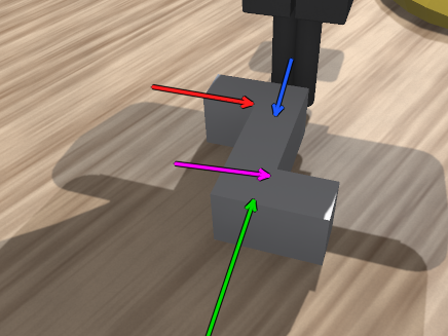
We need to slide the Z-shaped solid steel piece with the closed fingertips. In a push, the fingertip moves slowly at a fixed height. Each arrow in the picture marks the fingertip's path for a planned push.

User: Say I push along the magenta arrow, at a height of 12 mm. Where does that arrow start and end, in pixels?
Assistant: From [175, 163] to [268, 175]

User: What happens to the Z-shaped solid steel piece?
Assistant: It slides, and turns counterclockwise by about 30° (seen from above).
